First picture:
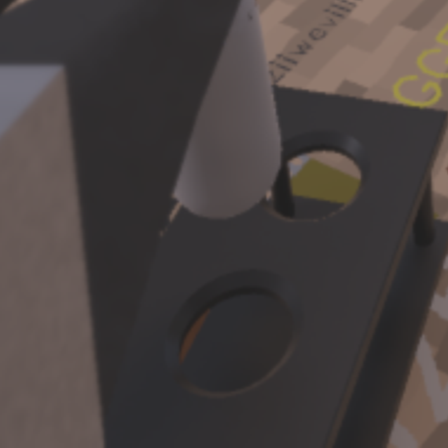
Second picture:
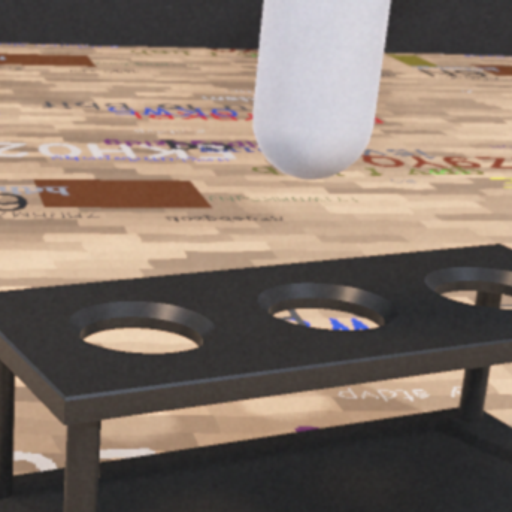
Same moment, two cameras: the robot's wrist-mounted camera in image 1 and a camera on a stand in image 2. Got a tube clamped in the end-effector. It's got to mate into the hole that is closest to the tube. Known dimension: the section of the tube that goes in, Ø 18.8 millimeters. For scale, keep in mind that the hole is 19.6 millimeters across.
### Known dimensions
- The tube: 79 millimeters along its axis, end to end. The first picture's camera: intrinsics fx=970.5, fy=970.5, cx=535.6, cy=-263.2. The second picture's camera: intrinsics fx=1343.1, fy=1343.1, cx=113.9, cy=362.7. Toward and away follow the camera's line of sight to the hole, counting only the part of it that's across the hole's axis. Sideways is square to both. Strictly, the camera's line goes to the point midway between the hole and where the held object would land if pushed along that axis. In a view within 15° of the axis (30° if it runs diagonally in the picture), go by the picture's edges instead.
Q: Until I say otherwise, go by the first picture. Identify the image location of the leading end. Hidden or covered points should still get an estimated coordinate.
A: [233, 197]
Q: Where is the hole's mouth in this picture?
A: [235, 329]
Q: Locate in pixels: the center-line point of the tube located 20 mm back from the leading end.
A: [215, 108]
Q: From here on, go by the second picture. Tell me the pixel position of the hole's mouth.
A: [327, 305]
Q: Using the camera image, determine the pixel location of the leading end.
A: [306, 176]
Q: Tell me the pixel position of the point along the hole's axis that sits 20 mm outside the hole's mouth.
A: [340, 189]
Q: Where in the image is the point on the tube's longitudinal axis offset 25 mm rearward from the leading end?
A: [325, 16]
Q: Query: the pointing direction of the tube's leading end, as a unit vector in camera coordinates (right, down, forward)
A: [-0.06, 0.92, 0.40]
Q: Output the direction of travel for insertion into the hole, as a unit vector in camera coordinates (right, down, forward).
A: [-0.05, 0.93, 0.37]
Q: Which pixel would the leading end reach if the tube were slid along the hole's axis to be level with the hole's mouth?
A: [292, 312]
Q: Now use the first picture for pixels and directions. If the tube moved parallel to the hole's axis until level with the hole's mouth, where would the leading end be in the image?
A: [247, 288]
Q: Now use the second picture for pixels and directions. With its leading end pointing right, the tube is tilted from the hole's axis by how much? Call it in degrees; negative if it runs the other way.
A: -1
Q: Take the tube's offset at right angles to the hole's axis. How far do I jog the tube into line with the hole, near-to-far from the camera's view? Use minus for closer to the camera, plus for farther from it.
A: +5.6 mm
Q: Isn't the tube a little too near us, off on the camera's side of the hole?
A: Yes
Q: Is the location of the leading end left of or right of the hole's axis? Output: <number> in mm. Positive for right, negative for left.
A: -5.6
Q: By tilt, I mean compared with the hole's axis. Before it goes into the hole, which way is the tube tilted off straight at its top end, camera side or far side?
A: Camera side
